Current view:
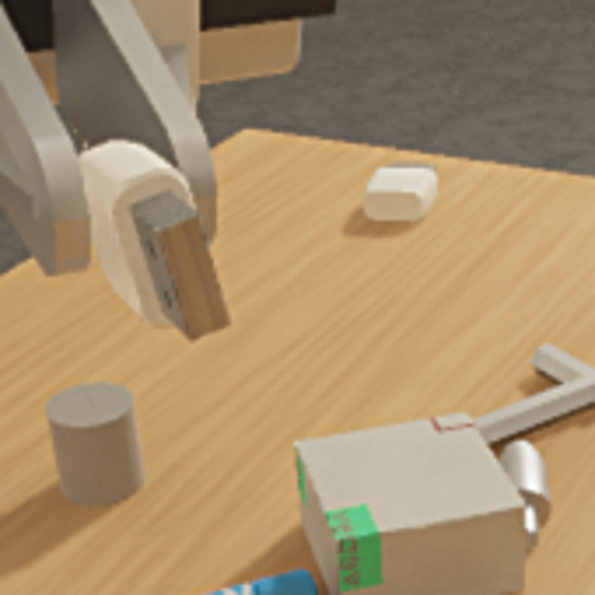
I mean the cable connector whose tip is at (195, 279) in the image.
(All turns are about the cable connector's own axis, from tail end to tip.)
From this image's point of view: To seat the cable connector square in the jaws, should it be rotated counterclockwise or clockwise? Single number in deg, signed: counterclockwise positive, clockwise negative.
-12
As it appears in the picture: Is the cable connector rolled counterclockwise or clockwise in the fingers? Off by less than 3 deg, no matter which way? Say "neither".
counterclockwise
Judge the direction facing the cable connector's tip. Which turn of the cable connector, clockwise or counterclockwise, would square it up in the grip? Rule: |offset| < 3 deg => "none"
clockwise
